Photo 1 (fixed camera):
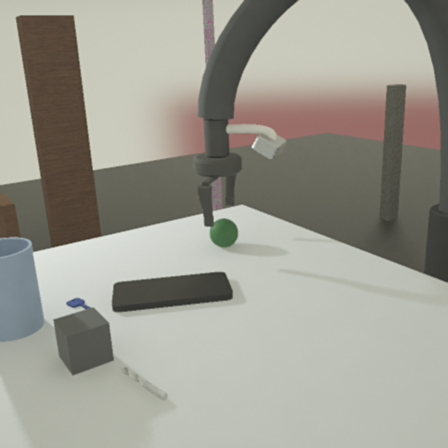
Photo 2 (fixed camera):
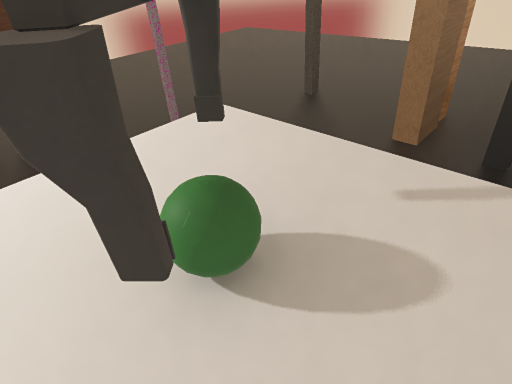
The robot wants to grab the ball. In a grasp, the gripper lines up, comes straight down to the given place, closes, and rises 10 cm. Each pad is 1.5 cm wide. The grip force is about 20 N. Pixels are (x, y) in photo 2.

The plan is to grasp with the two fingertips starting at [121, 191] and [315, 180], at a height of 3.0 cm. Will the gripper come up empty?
Yes.
